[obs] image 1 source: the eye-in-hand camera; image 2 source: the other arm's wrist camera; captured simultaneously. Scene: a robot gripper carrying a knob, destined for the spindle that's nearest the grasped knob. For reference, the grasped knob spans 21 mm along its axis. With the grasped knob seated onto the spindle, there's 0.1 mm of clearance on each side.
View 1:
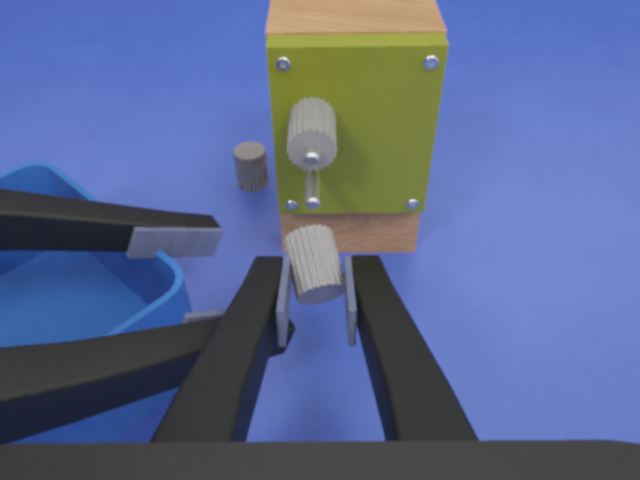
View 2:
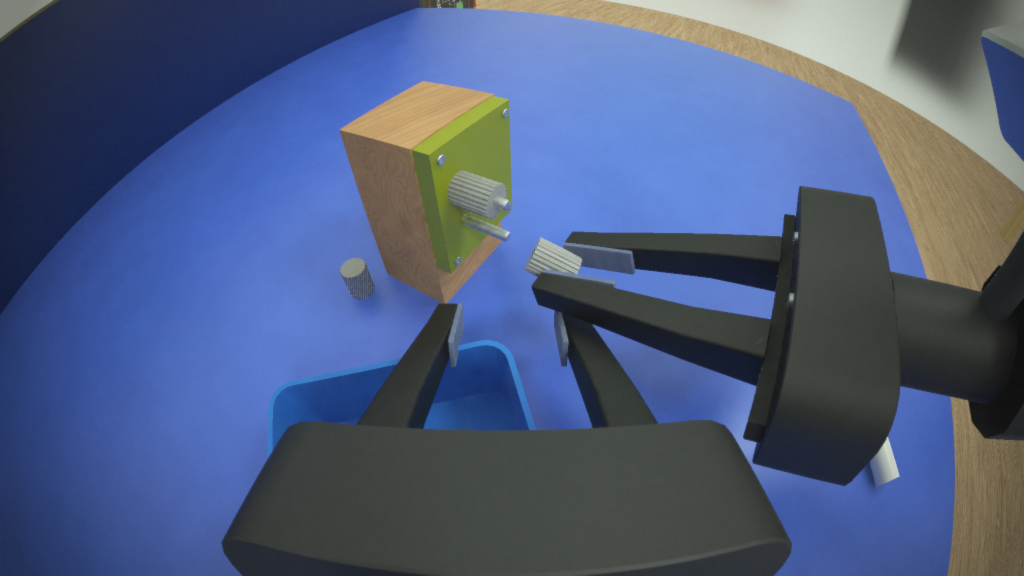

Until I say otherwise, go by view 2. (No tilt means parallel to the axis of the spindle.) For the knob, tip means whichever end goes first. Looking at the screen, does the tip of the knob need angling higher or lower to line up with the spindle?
Lower
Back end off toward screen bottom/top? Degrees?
Toward screen bottom, 4°
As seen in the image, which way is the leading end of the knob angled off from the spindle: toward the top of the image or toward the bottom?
top
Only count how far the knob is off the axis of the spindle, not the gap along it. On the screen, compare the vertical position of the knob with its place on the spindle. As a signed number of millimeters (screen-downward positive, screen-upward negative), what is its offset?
+2.8 mm
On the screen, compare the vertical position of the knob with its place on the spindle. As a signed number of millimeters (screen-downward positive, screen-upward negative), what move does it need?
-2.8 mm
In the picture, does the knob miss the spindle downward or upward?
It misses downward in the picture.
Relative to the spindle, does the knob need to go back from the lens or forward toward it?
Forward toward the lens, 0.8 mm.
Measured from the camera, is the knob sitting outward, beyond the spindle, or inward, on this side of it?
Outward
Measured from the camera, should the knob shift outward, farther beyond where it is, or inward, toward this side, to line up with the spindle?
Inward
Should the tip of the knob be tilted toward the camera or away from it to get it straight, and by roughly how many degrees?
Away from the camera, 24°
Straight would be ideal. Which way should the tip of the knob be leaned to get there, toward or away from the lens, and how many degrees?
Away from the lens, 24°
